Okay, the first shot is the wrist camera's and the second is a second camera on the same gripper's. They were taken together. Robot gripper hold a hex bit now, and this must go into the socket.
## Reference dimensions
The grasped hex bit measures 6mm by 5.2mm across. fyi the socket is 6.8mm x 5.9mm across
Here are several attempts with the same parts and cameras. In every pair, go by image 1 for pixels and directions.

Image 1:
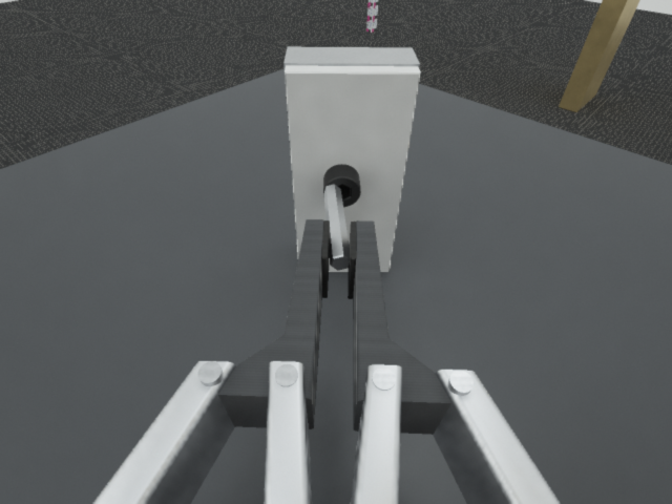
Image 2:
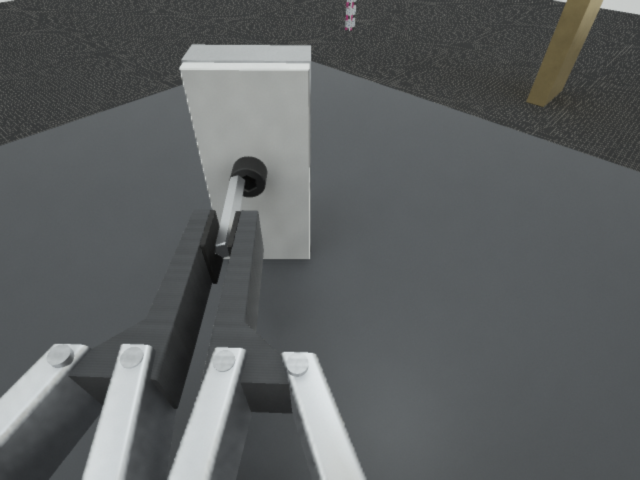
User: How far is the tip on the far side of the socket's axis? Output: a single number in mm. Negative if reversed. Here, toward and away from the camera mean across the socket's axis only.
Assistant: -1.3
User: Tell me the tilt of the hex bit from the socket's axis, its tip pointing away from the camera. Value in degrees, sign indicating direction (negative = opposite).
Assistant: 4
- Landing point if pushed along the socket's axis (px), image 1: (332, 190)
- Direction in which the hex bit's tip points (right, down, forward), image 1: [-0.06, -0.63, 0.77]

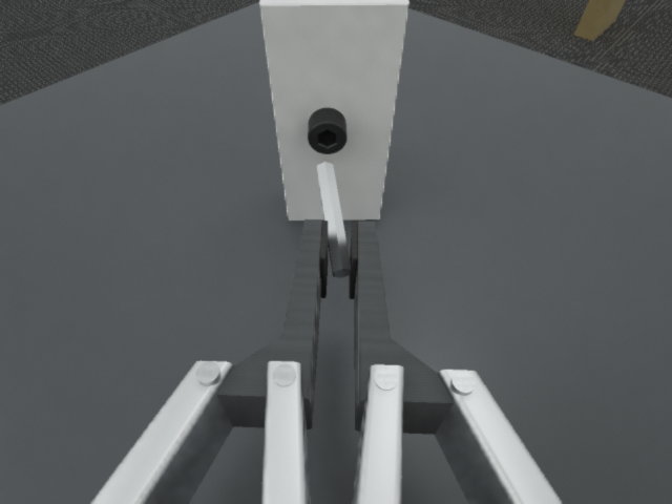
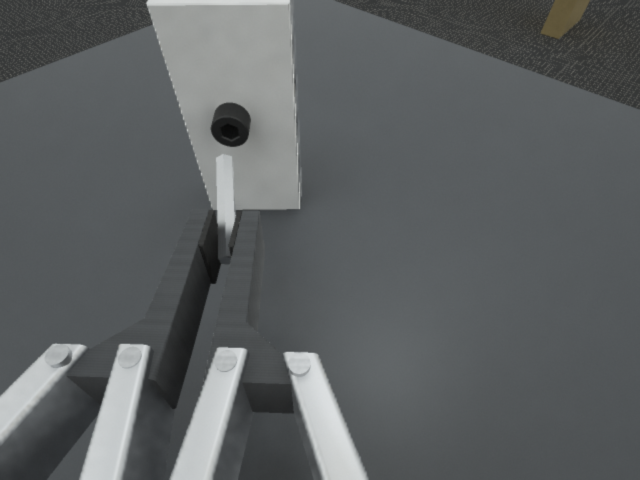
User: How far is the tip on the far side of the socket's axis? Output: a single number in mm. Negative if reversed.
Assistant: 3.2
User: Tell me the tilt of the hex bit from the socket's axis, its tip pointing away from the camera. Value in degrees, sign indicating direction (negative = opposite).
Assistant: -10
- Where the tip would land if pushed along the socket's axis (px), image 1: (324, 147)
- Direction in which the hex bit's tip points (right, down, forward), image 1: [-0.14, -0.88, 0.45]
